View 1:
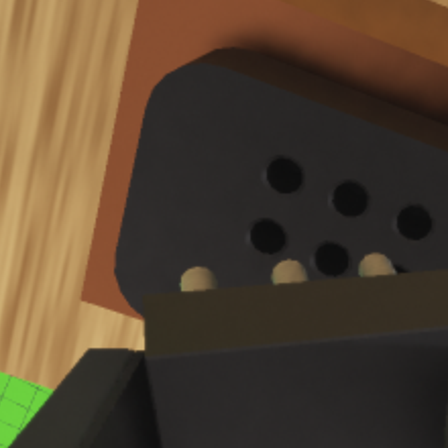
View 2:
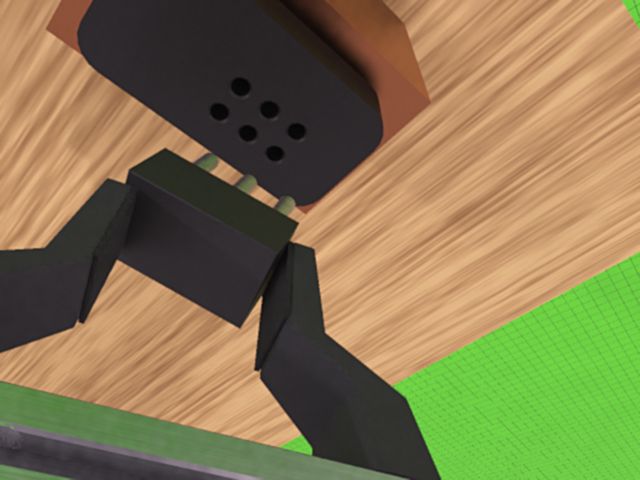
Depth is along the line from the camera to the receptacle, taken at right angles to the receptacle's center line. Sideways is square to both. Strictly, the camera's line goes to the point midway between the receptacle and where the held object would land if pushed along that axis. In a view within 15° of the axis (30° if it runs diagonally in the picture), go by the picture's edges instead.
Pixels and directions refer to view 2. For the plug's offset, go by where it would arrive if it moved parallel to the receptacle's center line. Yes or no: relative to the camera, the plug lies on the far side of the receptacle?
Yes
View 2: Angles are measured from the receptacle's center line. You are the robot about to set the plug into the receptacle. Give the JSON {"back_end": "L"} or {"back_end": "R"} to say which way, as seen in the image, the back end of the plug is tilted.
{"back_end": "L"}
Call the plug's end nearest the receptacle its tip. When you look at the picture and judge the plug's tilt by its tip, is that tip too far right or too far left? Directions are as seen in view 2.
The tip is too far right.
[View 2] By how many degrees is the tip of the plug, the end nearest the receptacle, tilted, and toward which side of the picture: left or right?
17° to the right
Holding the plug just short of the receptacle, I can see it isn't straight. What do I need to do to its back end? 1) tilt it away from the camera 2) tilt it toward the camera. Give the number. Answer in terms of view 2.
1
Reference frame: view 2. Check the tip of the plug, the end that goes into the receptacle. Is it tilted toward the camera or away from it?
Away from it
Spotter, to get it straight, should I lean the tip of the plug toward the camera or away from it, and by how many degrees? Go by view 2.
Toward the camera, 8°
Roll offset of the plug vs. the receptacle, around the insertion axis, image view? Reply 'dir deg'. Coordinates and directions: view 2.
ccw 19
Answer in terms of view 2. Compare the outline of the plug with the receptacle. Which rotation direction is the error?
Counterclockwise
